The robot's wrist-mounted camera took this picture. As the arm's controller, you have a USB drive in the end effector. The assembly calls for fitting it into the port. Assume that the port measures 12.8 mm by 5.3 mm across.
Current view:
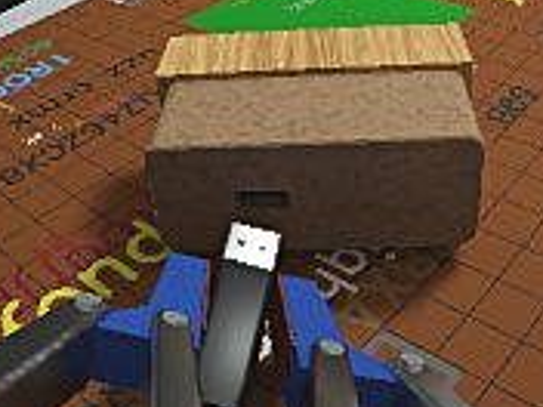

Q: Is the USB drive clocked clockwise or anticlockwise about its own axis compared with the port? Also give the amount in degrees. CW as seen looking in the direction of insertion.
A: 18° clockwise

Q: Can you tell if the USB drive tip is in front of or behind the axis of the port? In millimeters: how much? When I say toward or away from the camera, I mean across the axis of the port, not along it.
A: 3 mm behind

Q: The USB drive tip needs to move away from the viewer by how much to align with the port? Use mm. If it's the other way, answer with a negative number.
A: -3

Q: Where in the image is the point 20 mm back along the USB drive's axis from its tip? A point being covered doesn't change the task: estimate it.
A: (238, 298)

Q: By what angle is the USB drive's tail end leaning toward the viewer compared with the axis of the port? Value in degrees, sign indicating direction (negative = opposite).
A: -8

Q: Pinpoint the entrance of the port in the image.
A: (263, 199)

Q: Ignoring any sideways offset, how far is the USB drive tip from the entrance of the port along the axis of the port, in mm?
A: 10 mm

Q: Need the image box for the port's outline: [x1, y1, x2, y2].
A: [237, 190, 288, 207]

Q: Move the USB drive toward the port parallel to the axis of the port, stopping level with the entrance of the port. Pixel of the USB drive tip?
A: (257, 207)

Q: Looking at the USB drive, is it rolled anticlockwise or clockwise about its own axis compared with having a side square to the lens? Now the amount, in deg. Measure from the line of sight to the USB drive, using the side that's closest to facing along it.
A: 2° clockwise

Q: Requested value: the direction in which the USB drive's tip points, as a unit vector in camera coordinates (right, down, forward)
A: [0.19, -0.62, 0.76]

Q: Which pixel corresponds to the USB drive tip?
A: (254, 234)

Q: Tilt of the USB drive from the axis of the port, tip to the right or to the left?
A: right

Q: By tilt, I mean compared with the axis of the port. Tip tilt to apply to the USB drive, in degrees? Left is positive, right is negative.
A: +5°

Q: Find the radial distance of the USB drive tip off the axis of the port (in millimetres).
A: 3
